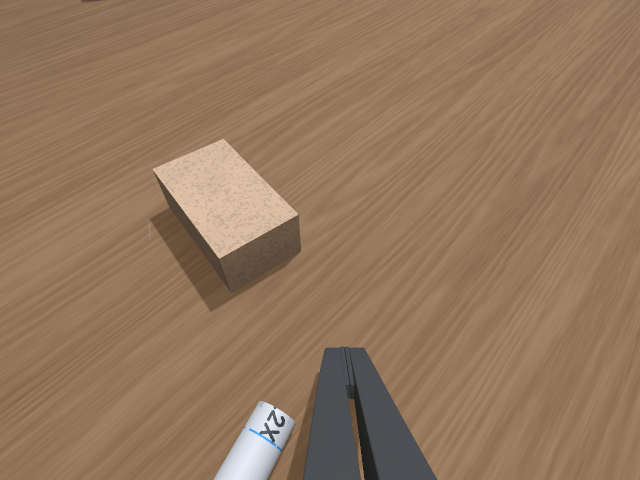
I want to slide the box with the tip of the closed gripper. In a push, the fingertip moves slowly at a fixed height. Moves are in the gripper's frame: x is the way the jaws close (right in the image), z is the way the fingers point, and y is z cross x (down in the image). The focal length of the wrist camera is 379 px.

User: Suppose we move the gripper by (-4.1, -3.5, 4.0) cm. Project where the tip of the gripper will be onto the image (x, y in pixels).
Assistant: (255, 248)

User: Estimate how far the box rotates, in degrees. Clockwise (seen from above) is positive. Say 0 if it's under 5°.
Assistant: 0
